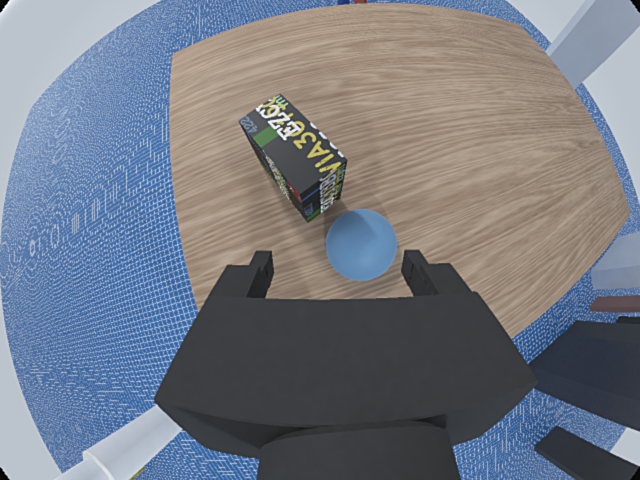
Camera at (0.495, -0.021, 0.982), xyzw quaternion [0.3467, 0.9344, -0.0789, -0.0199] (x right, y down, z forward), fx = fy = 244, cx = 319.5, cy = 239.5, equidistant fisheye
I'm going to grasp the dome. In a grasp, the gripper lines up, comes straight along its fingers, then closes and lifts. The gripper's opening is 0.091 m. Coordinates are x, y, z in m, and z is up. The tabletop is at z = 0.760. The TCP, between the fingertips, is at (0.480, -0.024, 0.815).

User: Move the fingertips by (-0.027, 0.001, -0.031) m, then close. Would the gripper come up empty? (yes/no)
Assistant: yes

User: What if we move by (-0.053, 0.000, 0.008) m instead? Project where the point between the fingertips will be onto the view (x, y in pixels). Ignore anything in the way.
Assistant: (396, 210)

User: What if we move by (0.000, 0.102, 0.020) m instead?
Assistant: (438, 372)

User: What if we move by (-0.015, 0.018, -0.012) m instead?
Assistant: (368, 267)

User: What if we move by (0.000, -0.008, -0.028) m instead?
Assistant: (330, 256)

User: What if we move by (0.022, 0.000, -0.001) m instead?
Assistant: (314, 282)

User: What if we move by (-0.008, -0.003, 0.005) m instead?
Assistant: (345, 250)

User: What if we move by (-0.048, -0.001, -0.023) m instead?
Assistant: (380, 223)
